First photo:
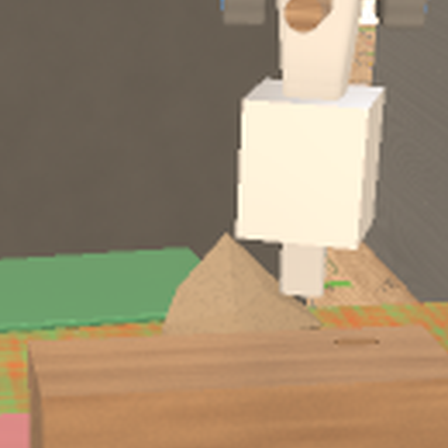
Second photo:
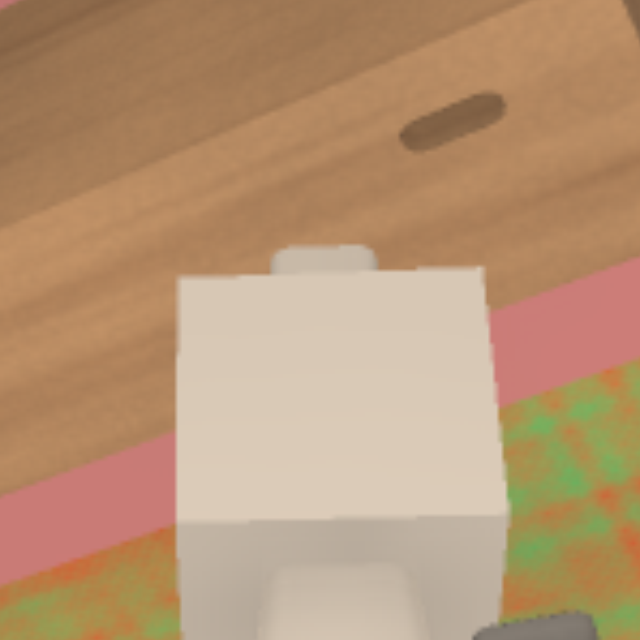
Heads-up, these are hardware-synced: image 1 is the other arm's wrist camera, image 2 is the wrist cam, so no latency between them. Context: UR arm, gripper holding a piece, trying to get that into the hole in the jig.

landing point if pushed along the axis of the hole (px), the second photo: (319, 178)
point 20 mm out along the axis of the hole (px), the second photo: (473, 323)
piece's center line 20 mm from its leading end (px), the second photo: (333, 475)
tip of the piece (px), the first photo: (301, 293)
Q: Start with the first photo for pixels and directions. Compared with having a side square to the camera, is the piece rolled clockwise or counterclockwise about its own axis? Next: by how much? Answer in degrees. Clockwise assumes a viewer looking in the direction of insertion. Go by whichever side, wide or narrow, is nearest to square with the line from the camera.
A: Hard to tell from this view: somewhere between 23° clockwise and 13° counterclockwise. I'd look again from closer, or from another side.
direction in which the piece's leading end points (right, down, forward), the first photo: [-0.01, 0.89, 0.46]
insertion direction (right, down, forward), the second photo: [0.05, -0.78, 0.63]
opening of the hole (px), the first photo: (356, 341)
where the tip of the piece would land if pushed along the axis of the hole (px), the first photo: (297, 344)
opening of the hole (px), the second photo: (452, 122)
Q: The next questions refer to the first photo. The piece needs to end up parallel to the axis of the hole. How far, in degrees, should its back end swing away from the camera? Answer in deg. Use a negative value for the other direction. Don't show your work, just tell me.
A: 0
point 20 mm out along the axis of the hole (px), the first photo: (367, 220)
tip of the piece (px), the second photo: (323, 260)
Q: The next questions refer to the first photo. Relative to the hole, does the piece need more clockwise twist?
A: No.
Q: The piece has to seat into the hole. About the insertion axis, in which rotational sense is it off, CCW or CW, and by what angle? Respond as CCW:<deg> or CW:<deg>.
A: CW:25
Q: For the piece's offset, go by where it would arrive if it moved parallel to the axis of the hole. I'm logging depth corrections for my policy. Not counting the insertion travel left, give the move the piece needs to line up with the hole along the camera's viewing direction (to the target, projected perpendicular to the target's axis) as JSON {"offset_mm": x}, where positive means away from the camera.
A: {"offset_mm": 3}
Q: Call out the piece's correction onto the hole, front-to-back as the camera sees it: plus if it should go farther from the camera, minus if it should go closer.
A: +3 mm
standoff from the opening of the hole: 9 mm
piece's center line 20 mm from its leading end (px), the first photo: (309, 167)
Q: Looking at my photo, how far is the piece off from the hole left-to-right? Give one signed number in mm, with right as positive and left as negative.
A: -9 mm
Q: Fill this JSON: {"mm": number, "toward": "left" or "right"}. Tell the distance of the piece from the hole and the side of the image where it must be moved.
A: {"mm": 9, "toward": "right"}
